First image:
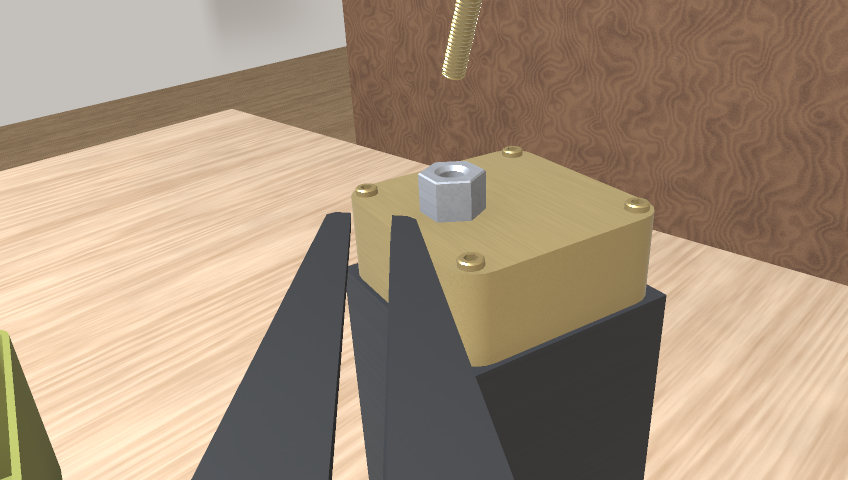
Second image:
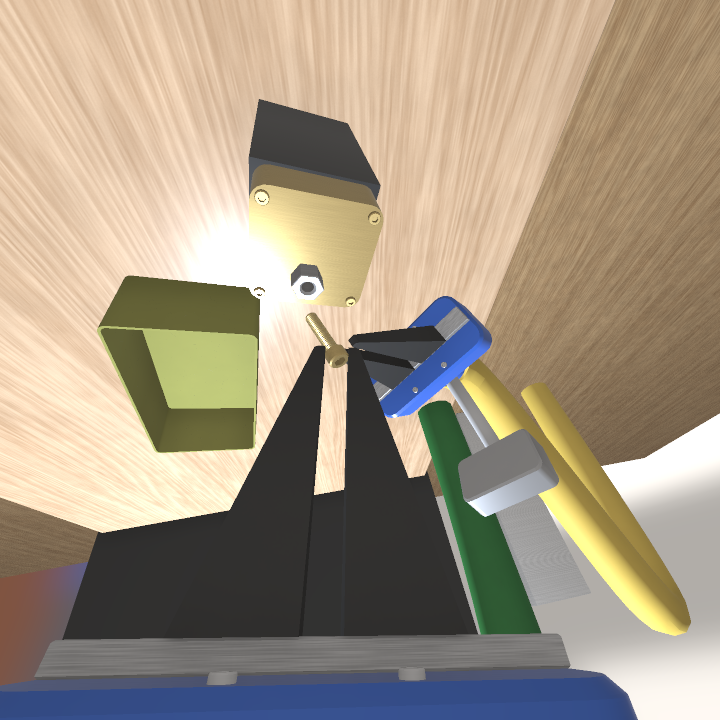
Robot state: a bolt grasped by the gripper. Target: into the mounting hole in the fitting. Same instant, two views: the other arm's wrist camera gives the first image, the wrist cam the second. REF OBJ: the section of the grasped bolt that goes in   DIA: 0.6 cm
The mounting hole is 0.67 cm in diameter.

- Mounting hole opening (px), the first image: (451, 171)
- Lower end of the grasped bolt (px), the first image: (453, 74)
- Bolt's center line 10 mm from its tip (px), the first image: (461, 36)
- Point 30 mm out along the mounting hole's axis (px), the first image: (447, 54)
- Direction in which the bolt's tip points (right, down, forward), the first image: [-0.16, 0.73, 0.67]
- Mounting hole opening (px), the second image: (307, 288)
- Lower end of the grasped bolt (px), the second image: (310, 317)
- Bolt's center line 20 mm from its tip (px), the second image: (329, 344)
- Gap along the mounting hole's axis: 24.7 mm
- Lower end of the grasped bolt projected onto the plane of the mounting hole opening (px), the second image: (307, 285)
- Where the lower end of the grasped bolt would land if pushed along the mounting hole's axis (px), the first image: (456, 169)
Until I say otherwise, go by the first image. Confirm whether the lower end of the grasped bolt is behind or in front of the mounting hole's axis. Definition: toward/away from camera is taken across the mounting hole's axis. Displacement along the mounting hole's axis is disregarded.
Behind
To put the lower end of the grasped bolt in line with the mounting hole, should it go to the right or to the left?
Left
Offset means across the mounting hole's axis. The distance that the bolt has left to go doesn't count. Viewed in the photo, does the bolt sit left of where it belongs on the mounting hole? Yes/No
No
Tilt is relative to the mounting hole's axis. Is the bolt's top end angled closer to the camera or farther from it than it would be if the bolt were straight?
It's angled closer to the camera.
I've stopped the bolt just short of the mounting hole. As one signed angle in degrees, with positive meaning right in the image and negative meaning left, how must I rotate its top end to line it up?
-12.6°
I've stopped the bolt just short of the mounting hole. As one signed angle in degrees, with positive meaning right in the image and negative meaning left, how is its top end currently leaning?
12.6°
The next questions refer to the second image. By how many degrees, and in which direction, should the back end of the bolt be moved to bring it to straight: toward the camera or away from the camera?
1.6°, toward the camera
